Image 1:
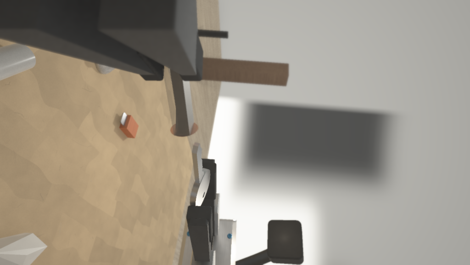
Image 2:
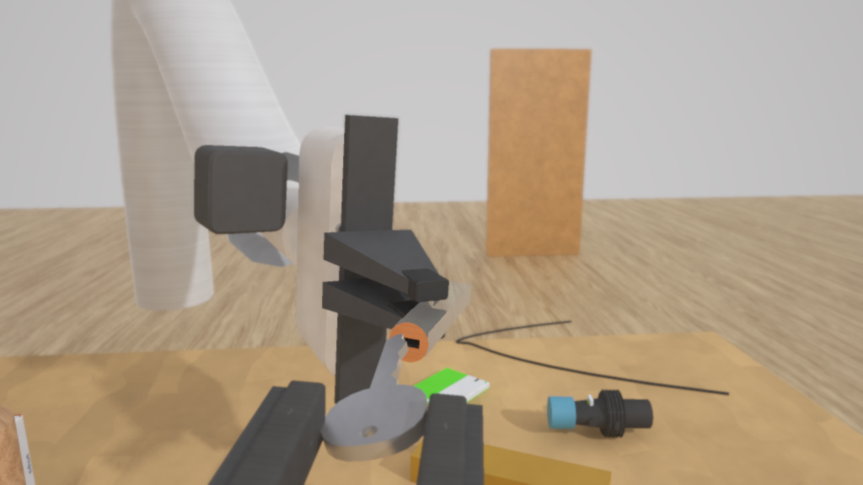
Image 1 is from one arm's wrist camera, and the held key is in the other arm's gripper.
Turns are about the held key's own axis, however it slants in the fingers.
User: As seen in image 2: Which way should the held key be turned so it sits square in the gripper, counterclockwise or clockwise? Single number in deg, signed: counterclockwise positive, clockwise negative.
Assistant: -15.0
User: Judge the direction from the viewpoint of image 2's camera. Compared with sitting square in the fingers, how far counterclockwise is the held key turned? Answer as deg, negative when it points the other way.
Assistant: 15.0
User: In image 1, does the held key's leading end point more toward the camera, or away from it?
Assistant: toward
